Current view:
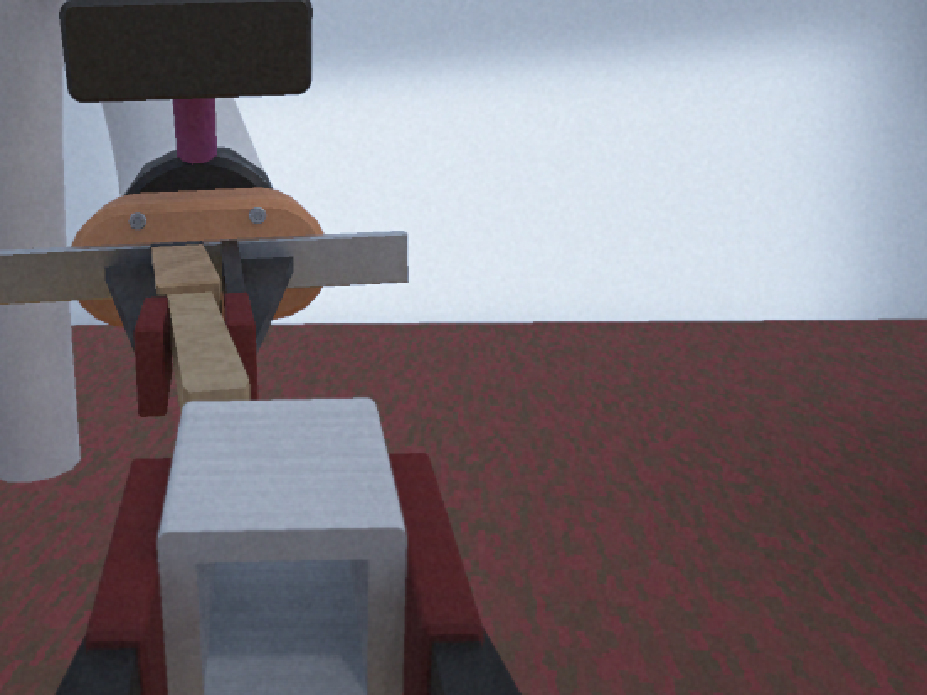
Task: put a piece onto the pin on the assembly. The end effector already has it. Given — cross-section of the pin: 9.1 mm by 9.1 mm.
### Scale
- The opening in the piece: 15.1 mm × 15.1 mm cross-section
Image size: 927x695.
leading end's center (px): (280, 481)
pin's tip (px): (218, 417)
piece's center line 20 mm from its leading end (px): (283, 617)
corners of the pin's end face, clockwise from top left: (189, 392), (244, 387), (246, 441), (191, 446)
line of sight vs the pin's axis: 21°
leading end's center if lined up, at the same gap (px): (234, 477)
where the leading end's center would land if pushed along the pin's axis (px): (256, 421)
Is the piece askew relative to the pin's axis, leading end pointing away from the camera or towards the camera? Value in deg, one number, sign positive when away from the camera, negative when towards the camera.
-8
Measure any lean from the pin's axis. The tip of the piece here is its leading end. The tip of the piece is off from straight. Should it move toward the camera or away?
away
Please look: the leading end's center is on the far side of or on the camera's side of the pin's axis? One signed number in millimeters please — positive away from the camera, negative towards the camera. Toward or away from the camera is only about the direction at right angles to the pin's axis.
+2.5
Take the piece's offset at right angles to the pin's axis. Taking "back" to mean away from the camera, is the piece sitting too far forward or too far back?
too far back
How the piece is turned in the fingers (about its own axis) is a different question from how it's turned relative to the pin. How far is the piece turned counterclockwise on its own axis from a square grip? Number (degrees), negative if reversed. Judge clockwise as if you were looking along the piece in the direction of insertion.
0
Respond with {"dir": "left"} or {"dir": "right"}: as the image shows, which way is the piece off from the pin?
{"dir": "right"}
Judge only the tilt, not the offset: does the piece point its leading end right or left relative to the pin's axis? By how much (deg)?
right, 12°
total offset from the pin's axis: 5.4 mm
